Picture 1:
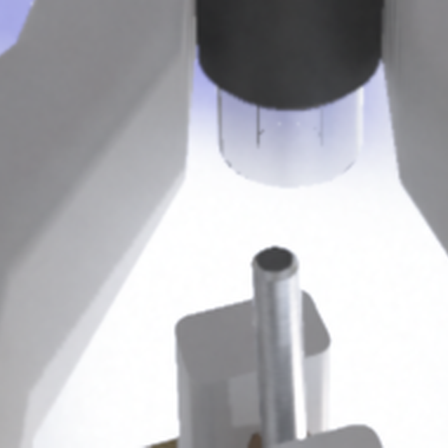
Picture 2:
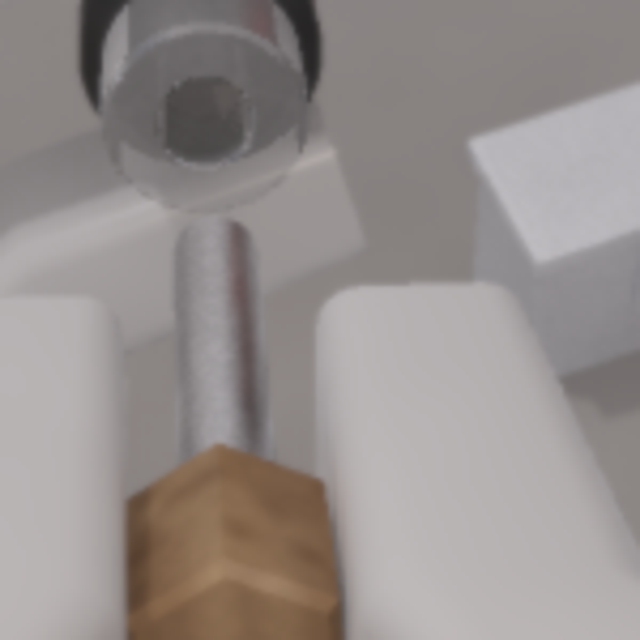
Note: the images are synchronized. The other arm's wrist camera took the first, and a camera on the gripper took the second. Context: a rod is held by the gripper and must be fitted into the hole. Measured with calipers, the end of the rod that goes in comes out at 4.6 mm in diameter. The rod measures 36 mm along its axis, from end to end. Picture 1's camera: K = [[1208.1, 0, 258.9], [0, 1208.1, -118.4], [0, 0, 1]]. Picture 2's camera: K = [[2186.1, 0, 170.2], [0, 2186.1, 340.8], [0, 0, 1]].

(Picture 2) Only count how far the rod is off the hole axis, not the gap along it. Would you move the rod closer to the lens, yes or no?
Yes

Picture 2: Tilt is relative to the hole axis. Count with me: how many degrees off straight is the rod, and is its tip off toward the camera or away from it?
1.6 degrees, away from the camera.

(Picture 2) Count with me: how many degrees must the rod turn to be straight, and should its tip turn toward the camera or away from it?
1.6 degrees, toward the camera.

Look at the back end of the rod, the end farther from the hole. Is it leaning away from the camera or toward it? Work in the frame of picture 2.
Toward it
